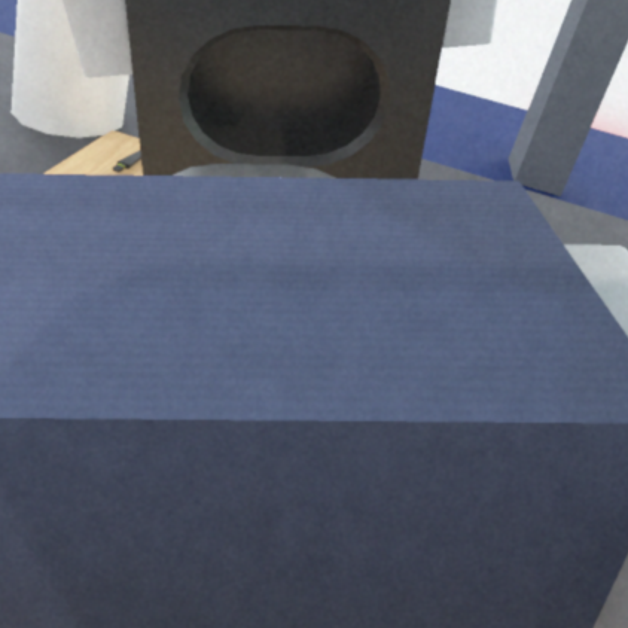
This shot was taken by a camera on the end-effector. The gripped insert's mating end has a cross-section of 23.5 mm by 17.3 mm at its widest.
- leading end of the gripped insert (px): (253,238)
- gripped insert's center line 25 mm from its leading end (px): (247,484)
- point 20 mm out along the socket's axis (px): (293,201)
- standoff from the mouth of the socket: 21.9 mm
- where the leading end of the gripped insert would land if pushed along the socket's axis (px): (252,121)

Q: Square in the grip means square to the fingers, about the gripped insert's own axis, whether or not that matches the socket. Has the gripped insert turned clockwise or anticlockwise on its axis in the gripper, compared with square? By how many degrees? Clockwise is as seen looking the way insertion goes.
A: 0°

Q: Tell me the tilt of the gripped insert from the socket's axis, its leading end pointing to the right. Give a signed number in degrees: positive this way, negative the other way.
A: 1

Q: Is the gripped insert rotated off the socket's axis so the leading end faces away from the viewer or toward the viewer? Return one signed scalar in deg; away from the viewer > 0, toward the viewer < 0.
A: 5

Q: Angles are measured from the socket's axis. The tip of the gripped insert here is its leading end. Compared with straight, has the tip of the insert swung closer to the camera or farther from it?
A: farther

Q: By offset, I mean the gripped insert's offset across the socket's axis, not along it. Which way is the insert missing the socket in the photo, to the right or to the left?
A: It's missing it to the left.

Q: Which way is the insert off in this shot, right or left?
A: It's off to the left.

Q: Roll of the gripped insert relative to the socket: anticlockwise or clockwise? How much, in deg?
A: 0°

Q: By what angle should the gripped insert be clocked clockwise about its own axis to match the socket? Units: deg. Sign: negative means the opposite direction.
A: 0

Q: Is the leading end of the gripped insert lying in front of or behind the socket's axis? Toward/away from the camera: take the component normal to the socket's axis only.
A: behind

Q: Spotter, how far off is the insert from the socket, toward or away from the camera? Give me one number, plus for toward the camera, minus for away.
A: -2.7 mm
